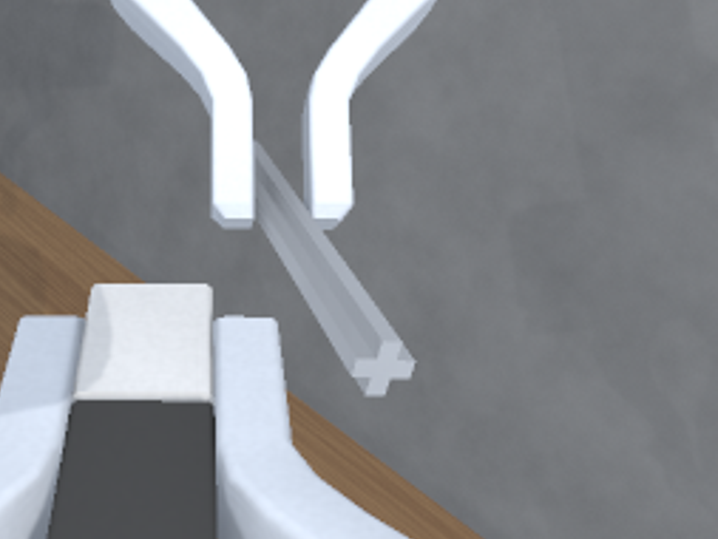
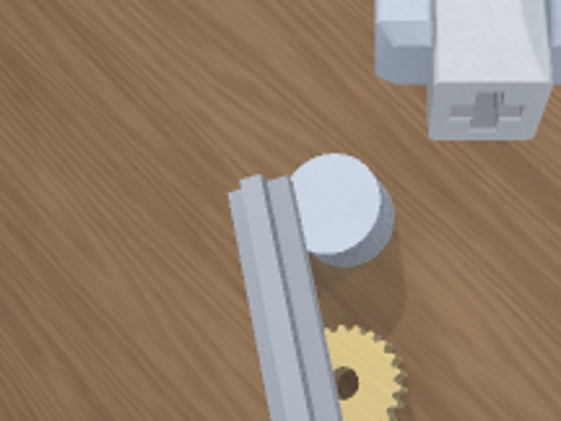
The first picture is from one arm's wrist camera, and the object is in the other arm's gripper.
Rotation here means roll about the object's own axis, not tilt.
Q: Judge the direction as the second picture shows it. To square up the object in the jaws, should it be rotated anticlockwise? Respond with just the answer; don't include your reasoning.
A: no

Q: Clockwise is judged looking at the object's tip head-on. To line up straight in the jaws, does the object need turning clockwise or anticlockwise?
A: anticlockwise

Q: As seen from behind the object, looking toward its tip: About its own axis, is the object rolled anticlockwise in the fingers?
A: yes

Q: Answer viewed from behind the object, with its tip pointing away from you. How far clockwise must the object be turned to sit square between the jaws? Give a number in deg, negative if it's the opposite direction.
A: 12
